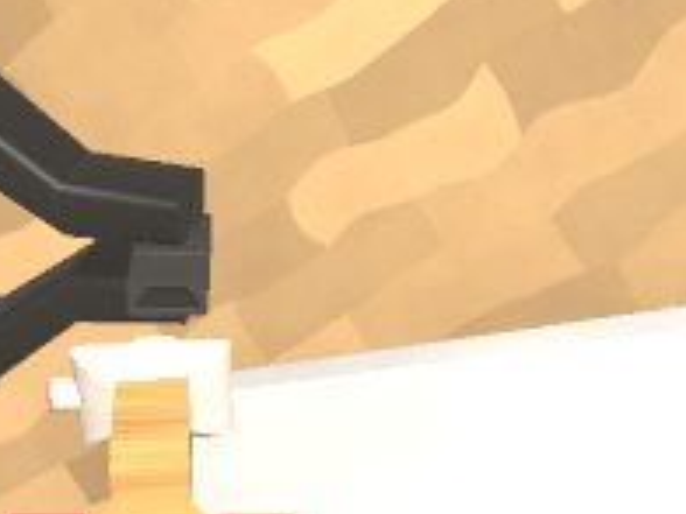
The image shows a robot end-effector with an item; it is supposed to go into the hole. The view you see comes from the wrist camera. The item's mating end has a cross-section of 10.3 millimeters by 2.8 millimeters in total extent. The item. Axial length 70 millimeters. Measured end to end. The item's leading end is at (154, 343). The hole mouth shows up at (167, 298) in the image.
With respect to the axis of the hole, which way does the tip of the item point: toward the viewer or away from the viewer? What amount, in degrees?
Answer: away, 2.3 degrees

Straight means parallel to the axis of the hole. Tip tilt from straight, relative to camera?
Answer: 2.3° away from the camera.

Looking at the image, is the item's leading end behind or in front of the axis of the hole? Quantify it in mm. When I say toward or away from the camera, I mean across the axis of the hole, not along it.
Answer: in front, 1 mm

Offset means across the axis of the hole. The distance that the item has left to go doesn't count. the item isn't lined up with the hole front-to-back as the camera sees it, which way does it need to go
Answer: back, away from the camera

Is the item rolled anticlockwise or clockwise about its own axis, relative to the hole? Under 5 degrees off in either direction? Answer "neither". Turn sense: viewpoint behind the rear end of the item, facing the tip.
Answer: neither

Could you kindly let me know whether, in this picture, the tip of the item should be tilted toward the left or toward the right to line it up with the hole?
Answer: The tip should be tilted toward the right.

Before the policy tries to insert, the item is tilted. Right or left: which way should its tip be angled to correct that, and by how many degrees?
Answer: Right, 2.9 degrees

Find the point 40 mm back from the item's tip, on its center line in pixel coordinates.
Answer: (152, 475)

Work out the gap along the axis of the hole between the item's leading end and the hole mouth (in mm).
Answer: 20 mm

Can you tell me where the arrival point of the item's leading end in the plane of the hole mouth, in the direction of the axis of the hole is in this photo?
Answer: (161, 290)

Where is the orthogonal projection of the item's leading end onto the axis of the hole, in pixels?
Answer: (161, 351)
